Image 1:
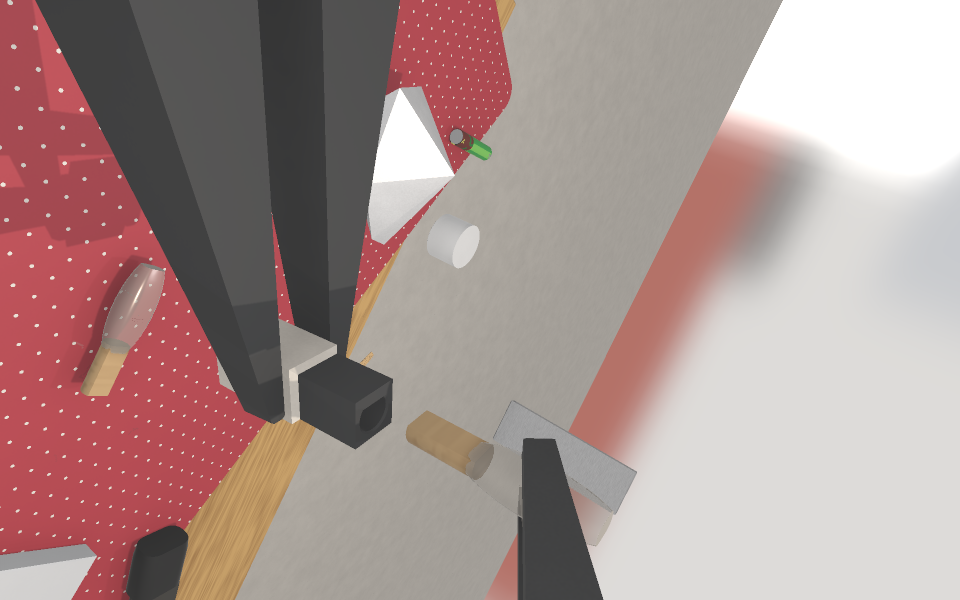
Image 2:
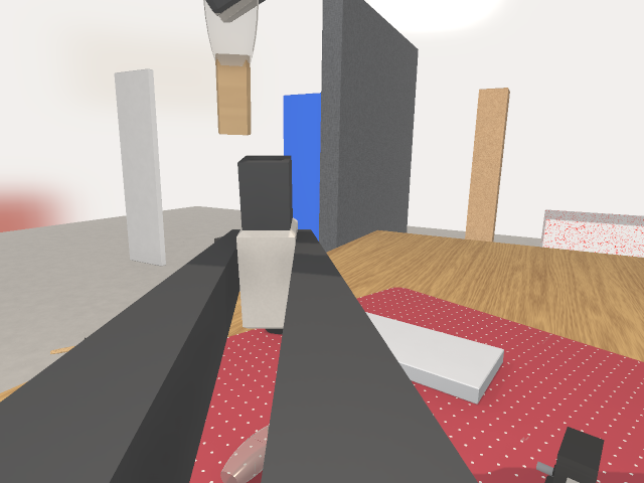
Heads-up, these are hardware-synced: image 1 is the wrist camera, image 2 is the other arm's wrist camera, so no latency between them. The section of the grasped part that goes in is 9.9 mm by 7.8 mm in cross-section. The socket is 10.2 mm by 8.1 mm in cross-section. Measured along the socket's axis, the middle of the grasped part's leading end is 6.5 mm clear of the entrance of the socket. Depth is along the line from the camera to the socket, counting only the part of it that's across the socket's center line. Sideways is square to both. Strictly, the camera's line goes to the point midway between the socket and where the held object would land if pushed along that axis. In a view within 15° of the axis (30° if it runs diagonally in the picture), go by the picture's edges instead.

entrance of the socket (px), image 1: x=374, y=413
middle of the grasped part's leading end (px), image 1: x=417, y=425
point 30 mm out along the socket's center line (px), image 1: x=470, y=461
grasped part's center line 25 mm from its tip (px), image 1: x=493, y=467
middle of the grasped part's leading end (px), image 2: x=234, y=134
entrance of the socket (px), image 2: x=265, y=158
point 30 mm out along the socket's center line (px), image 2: x=261, y=46
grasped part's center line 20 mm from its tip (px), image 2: x=233, y=63
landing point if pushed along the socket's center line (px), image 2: x=236, y=155
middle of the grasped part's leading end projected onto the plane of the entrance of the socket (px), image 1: x=398, y=416
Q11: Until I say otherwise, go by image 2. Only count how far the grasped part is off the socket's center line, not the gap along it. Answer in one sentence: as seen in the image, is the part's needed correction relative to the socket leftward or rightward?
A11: Its needed correction is rightward.
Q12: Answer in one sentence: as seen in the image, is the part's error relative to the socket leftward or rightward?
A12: Its error is leftward.
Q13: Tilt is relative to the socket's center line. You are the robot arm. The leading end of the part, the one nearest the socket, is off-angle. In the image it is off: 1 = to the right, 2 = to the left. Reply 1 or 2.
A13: 2
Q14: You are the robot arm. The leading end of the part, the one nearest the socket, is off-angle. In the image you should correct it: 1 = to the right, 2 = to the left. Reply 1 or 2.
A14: 1
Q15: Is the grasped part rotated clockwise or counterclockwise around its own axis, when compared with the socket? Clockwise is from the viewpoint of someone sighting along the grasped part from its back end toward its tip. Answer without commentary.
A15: counterclockwise
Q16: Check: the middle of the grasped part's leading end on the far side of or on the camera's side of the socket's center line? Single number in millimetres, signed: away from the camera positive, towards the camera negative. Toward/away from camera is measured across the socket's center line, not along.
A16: 8.2
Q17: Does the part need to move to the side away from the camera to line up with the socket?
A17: No
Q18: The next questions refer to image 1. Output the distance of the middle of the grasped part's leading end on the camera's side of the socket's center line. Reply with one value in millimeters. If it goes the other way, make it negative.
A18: -11.9
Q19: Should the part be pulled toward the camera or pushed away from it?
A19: pulled
